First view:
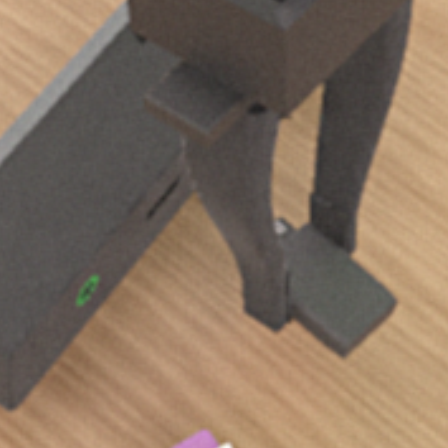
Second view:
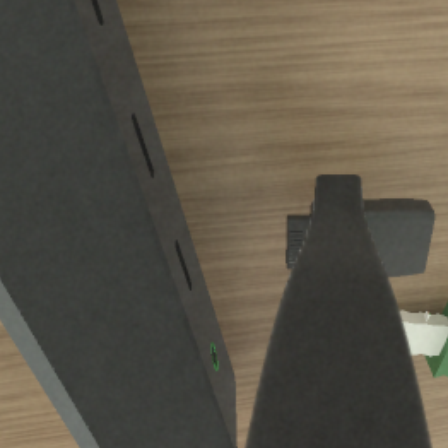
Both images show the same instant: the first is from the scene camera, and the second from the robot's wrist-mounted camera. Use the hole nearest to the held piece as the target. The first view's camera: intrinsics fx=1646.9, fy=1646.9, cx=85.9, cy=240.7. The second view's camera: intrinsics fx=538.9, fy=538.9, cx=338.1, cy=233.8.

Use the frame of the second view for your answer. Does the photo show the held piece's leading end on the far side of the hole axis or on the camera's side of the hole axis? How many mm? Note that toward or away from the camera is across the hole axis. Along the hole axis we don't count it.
camera's side, 5.7 mm

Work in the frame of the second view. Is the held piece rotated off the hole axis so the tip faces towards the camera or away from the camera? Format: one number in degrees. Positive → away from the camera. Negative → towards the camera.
-6

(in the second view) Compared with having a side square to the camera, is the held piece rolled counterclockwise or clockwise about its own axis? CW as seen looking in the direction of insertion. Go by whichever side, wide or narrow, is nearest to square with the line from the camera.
counterclockwise

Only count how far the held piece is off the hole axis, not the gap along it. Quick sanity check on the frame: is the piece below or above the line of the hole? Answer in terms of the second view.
Above

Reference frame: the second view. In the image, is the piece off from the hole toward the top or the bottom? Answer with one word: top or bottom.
top

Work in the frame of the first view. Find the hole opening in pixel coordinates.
x=163, y=198

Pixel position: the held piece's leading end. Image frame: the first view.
x=261, y=235

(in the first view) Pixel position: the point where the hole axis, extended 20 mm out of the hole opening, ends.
x=220, y=233

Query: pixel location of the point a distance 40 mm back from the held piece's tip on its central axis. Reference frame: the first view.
x=367, y=326

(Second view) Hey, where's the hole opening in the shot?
x=183, y=265

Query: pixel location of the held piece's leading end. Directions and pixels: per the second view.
x=286, y=242

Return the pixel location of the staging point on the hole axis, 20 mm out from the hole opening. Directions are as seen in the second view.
x=251, y=252

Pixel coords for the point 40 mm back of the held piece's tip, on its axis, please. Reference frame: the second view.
x=420, y=237

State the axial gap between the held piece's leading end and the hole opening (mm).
30.7 mm

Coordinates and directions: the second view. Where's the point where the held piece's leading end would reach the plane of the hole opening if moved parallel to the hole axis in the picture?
x=179, y=263

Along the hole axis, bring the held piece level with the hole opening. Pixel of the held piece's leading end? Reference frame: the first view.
x=172, y=181
